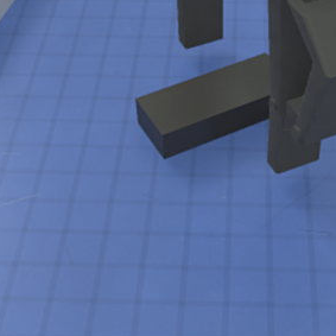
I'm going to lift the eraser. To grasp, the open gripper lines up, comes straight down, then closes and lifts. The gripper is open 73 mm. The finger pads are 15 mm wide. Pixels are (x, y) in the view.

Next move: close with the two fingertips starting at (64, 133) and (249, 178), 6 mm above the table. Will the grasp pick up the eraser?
No
